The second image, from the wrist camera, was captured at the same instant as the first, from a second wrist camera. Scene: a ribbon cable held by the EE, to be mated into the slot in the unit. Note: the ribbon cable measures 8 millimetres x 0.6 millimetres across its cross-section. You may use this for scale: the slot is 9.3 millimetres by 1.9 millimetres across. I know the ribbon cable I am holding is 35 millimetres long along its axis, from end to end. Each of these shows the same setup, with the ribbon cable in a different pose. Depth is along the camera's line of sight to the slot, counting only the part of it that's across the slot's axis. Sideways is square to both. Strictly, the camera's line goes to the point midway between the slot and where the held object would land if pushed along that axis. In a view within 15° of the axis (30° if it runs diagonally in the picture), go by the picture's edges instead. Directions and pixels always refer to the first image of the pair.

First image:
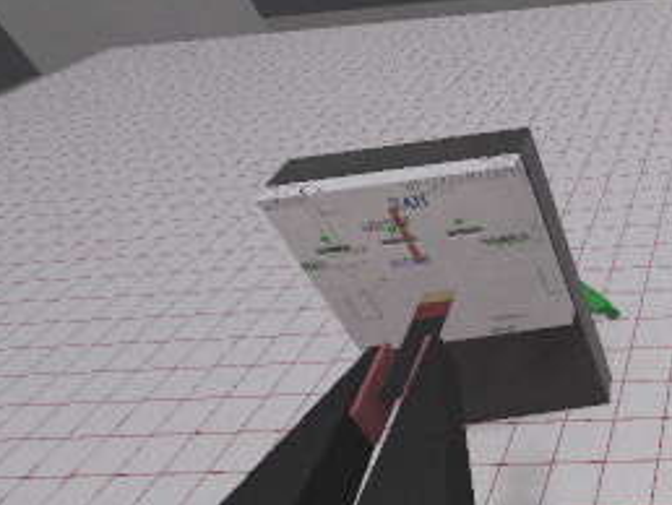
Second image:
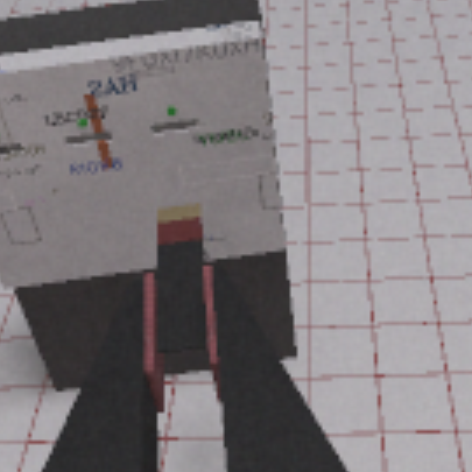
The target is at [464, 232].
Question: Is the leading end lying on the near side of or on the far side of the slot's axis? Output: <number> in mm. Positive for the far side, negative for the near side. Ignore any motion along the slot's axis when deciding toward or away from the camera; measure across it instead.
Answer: 0.0
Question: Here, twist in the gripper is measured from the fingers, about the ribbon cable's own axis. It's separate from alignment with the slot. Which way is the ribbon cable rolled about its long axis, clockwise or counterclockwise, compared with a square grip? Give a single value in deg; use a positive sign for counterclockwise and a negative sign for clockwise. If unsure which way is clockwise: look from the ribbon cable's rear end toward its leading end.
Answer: 0
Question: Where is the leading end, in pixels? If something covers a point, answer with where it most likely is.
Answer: [440, 292]
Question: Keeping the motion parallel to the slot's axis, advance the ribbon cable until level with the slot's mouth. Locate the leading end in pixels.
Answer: [464, 232]
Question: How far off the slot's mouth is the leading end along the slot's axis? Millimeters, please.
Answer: 26.8 mm

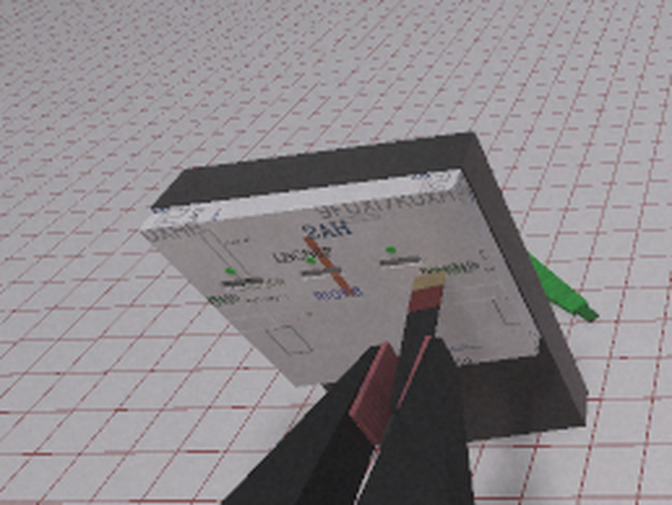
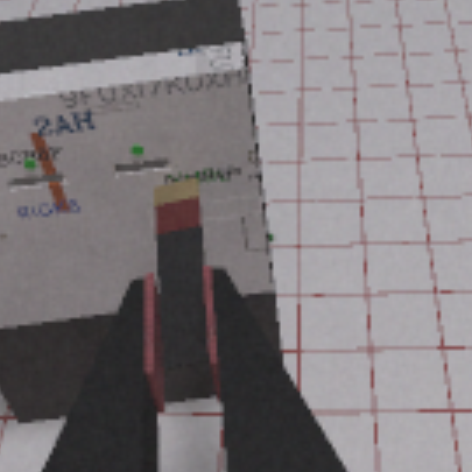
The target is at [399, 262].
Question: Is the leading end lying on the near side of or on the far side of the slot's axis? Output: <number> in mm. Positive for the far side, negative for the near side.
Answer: 0.3
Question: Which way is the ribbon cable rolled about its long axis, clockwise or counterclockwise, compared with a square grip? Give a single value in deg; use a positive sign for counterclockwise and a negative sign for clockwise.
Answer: 9
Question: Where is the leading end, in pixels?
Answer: [430, 274]
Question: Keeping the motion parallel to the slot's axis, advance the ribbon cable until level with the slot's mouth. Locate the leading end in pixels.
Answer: [430, 273]
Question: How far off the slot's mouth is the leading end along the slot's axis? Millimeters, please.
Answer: 0.4 mm

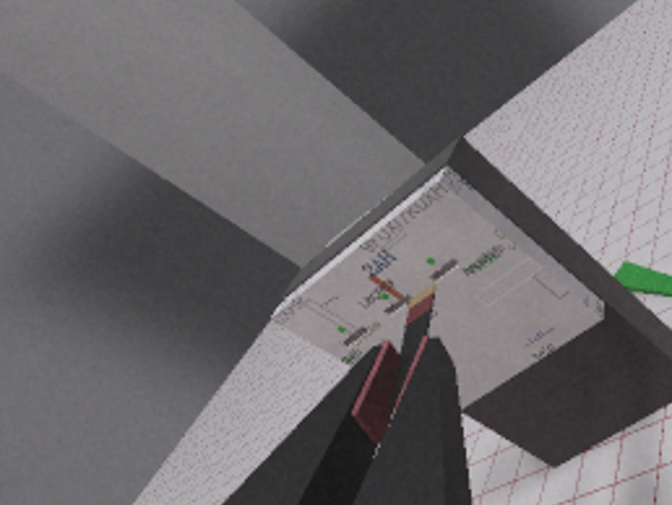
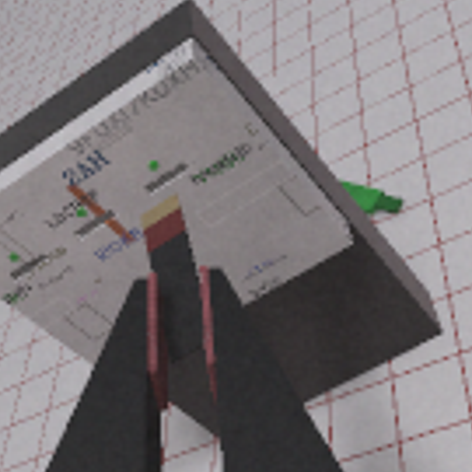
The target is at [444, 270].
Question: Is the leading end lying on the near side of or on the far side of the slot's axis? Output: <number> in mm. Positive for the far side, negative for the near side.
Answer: -1.1
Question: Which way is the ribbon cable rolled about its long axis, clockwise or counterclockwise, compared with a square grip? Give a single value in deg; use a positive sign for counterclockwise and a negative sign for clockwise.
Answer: 25
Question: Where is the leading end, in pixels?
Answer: [423, 290]
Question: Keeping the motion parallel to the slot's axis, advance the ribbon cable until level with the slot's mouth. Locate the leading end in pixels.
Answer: [435, 263]
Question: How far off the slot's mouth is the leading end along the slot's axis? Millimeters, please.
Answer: 11.2 mm

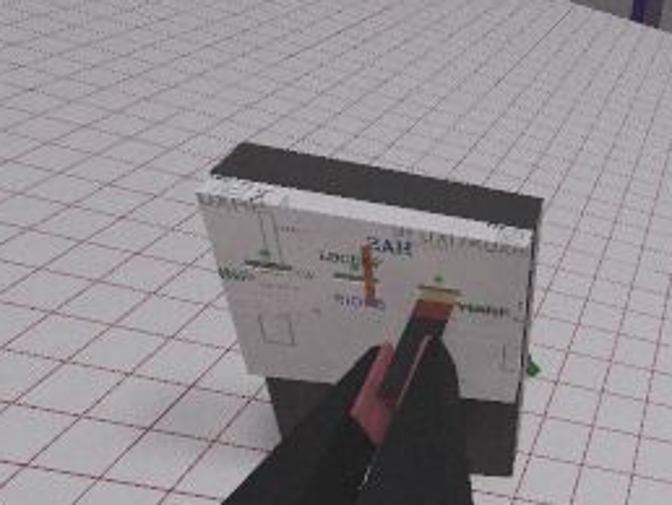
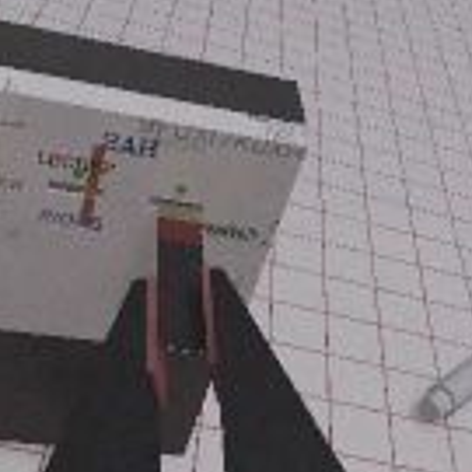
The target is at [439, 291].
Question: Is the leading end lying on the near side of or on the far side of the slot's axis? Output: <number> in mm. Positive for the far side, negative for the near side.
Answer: -0.3
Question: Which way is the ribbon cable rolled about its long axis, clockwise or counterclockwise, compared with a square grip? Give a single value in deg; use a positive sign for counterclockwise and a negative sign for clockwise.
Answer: -22
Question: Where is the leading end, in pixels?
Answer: [439, 292]
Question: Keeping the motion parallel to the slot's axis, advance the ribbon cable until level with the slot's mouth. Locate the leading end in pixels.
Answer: [440, 290]
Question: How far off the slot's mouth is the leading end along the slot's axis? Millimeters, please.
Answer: 0.5 mm
